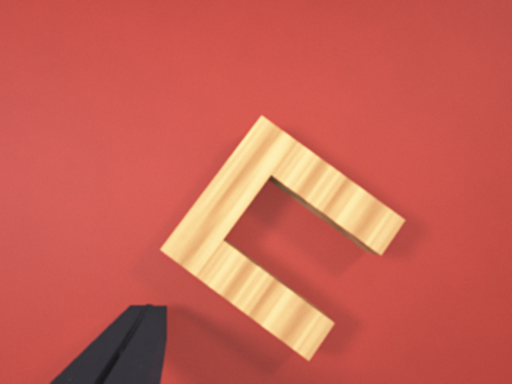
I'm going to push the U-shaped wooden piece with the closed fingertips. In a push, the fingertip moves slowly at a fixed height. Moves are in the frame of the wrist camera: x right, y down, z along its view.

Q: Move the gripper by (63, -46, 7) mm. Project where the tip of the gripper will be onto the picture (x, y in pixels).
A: (280, 222)

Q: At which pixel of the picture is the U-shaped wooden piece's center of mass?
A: (272, 227)

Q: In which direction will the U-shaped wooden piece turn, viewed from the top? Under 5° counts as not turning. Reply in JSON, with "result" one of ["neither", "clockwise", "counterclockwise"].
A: {"result": "neither"}
